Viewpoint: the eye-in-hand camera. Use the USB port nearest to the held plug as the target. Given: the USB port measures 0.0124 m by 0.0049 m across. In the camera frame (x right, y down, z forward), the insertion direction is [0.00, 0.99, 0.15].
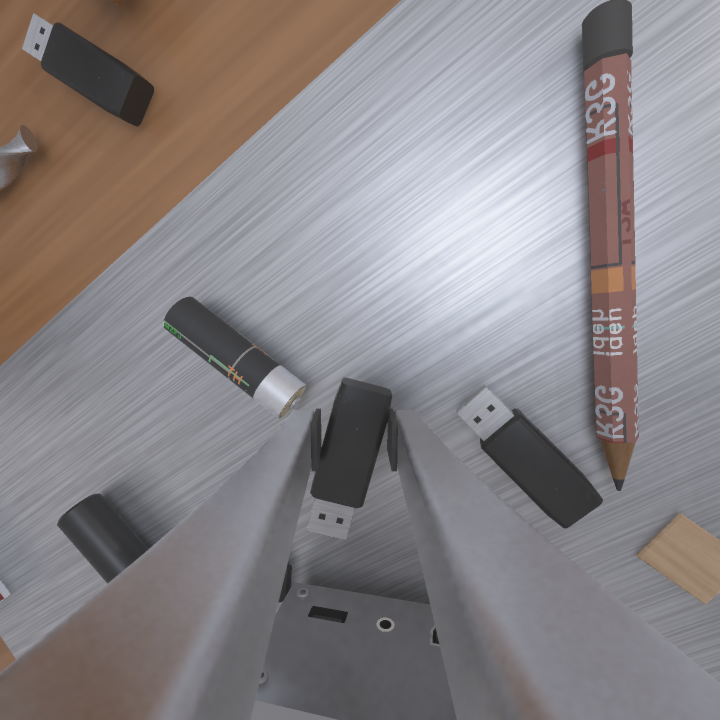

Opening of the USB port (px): [328, 614]
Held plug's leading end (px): [326, 531]
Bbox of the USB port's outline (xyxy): [307, 605, 348, 623]
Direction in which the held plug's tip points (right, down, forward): [-0.26, 0.95, 0.16]
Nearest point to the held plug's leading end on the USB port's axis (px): [327, 520]
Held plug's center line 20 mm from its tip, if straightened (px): [326, 468]
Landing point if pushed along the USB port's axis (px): [327, 629]

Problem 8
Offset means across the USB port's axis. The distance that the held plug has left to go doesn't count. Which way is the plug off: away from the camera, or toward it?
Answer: toward

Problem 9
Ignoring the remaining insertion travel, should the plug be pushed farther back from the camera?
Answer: Yes.

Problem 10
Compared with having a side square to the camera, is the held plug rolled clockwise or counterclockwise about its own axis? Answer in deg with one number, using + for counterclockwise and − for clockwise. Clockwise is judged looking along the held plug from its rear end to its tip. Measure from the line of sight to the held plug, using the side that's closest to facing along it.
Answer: 5.1

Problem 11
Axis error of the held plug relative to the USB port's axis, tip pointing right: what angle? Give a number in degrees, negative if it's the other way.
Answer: -14.7

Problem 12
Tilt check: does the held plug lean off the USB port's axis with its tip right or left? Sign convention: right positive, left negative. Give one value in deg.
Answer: -14.7

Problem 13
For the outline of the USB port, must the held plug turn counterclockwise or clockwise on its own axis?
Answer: Clockwise

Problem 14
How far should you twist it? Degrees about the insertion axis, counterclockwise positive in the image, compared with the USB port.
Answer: -13.5

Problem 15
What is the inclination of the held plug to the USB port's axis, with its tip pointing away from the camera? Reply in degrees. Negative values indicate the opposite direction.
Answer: 1.7
